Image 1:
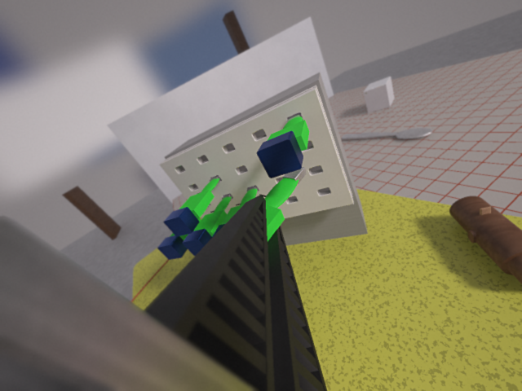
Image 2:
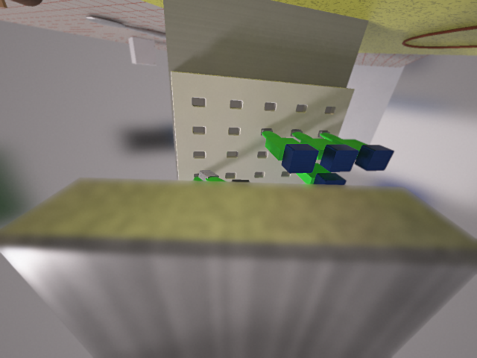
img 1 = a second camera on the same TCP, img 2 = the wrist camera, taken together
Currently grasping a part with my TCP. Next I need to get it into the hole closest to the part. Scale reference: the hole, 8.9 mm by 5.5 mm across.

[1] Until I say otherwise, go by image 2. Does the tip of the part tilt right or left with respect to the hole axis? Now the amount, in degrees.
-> Left, 27°
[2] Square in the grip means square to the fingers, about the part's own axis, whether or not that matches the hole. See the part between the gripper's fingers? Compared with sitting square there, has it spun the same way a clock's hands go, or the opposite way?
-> It has spun the same way as a clock's hands, by 15°.
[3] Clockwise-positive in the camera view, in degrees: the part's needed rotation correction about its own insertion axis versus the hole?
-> -11°
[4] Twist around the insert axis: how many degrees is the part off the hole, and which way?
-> 11°, clockwise
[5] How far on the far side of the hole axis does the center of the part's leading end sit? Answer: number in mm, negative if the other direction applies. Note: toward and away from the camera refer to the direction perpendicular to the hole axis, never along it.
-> 0.1
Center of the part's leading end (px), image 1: (299, 169)
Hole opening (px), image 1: (305, 146)
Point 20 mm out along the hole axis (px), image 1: (303, 159)
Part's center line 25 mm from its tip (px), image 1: (274, 199)
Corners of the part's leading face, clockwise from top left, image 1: (292, 165), (304, 167), (306, 173), (294, 172)
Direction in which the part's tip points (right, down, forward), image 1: [0.59, -0.66, 0.47]
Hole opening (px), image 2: (199, 155)
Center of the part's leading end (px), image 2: (204, 173)
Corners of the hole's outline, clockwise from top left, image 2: (193, 151), (205, 151), (205, 158), (193, 158)
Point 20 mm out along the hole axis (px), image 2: (201, 166)
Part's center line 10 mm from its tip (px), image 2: (212, 179)
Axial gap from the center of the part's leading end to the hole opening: 31.3 mm
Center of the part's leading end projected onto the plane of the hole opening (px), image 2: (201, 154)
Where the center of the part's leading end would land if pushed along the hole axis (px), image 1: (303, 147)
